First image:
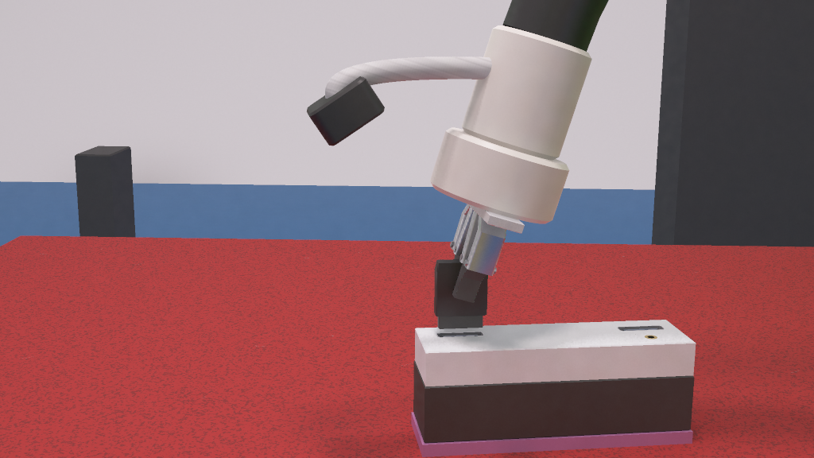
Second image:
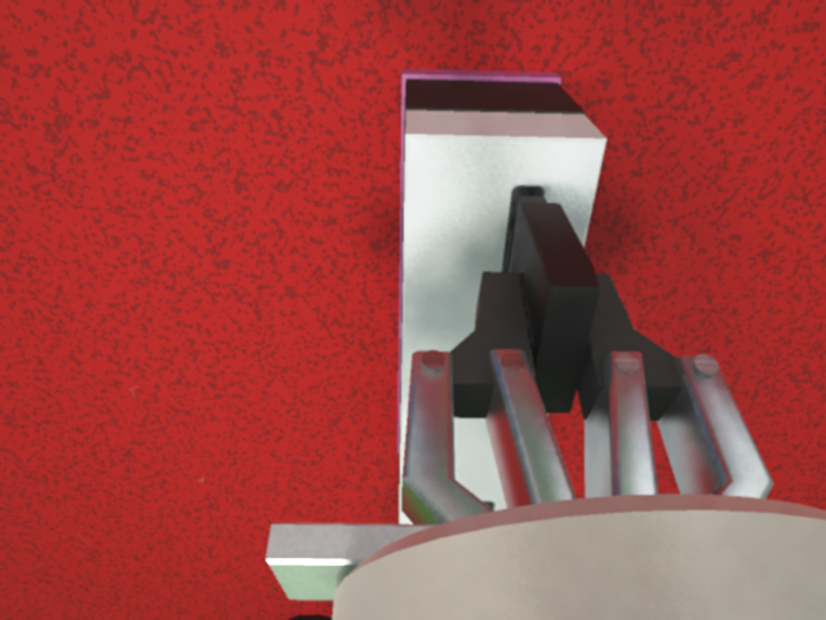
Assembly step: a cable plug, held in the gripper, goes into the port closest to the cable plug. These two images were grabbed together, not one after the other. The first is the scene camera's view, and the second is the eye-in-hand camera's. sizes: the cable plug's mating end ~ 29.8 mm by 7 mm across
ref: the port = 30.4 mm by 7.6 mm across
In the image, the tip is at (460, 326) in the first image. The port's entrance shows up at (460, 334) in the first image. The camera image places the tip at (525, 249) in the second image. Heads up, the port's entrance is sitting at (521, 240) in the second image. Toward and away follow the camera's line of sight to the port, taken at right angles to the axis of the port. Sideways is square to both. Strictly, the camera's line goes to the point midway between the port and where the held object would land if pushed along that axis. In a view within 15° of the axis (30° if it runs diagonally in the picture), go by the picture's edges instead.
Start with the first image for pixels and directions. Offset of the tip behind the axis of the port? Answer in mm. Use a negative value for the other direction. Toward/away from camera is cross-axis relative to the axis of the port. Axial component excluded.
0
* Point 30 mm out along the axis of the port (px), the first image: (461, 291)
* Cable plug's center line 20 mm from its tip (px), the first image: (460, 297)
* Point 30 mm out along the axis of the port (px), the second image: (542, 299)
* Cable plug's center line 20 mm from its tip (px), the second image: (538, 288)
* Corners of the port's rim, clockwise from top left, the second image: (514, 186), (543, 187), (527, 288), (501, 287)
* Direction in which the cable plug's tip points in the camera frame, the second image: [0.00, -0.55, 0.83]
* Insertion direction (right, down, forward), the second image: [0.00, -0.55, 0.83]
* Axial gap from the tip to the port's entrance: 5 mm
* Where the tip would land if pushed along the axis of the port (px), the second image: (521, 240)
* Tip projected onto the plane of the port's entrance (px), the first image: (459, 334)
